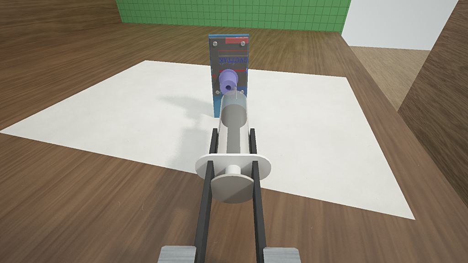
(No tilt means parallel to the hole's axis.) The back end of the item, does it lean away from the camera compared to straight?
Yes
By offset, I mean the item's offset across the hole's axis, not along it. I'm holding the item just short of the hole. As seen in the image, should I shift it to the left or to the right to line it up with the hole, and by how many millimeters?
To the left, 6 mm
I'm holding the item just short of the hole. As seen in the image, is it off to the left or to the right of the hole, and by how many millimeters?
To the right, 6 mm
